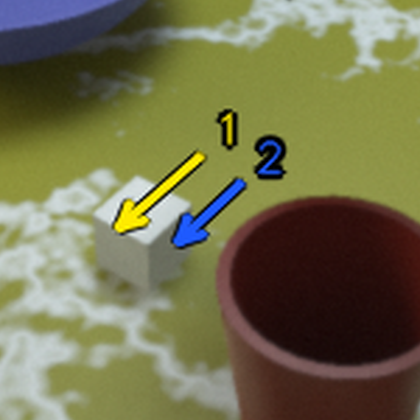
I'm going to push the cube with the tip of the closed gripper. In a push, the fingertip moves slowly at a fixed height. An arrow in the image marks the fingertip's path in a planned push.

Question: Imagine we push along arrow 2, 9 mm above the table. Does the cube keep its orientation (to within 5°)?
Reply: No.
